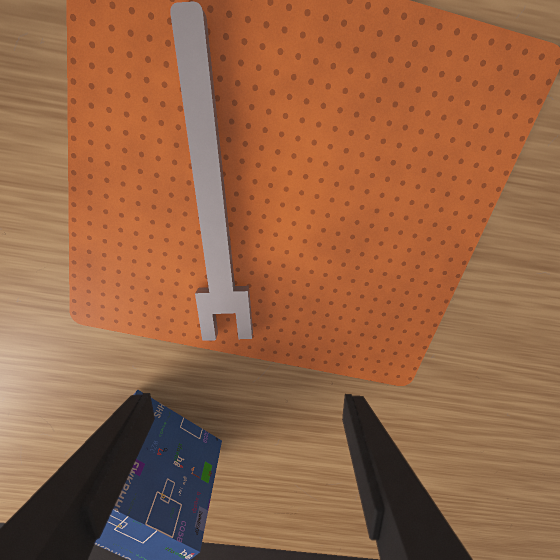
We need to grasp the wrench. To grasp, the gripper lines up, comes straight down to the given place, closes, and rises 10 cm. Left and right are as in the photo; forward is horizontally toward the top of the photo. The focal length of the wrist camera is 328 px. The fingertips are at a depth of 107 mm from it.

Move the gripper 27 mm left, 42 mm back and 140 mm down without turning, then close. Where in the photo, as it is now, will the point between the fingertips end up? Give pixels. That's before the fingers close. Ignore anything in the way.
(231, 316)

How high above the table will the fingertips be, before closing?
6 mm

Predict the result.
It swings in the fingers, since they grip too far from its center of mass.

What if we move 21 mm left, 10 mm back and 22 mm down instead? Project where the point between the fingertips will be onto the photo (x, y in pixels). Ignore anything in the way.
(200, 384)

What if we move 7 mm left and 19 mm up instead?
(217, 456)

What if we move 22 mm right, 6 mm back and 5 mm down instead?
(314, 409)

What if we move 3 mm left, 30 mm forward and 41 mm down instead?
(246, 275)

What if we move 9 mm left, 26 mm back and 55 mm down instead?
(243, 367)

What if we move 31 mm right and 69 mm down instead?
(318, 309)

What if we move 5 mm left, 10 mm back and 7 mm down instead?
(236, 415)

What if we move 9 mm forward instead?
(247, 382)
